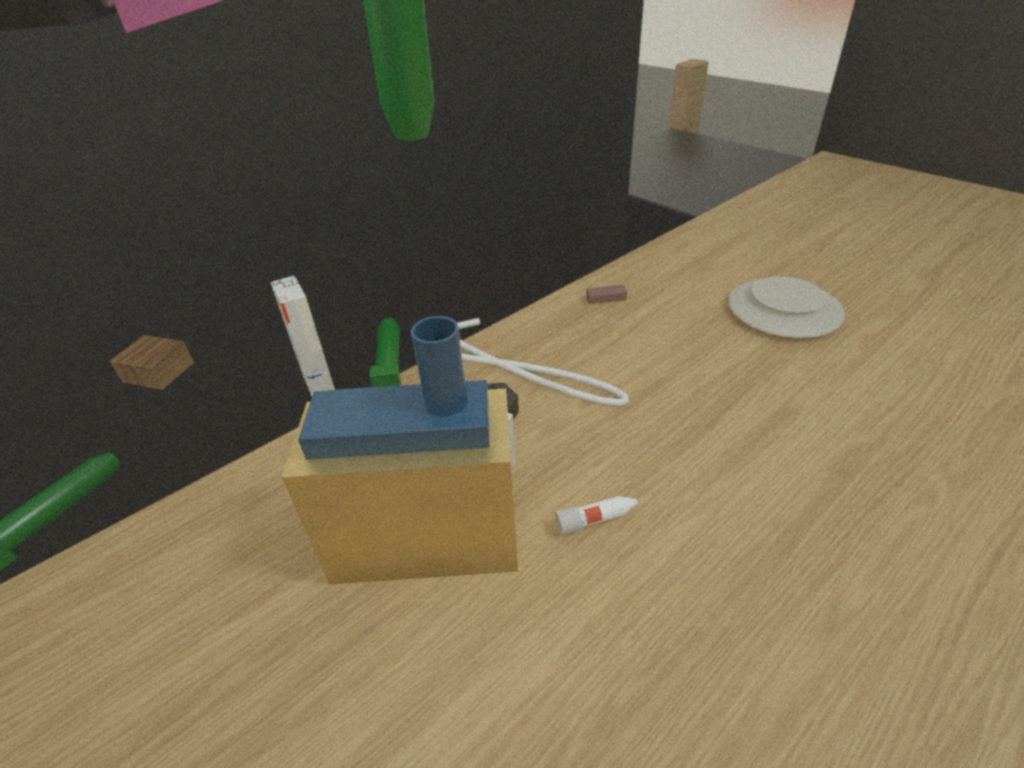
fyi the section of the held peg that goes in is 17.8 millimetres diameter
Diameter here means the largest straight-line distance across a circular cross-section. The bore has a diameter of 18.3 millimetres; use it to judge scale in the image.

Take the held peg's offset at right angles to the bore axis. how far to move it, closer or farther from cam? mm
farther, 5.7 mm
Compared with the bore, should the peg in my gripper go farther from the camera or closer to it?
It should go farther from the camera.
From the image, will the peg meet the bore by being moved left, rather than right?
Yes
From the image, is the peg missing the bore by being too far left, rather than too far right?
No
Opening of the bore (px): (434, 329)
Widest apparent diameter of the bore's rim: 42 px
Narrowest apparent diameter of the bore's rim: 23 px
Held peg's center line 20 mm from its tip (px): (403, 70)
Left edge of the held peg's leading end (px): (395, 136)
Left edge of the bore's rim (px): (414, 332)
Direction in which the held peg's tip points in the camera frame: [0.03, 0.77, 0.63]
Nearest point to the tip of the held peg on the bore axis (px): (403, 131)
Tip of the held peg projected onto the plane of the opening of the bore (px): (441, 335)
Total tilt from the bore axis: 1.0°
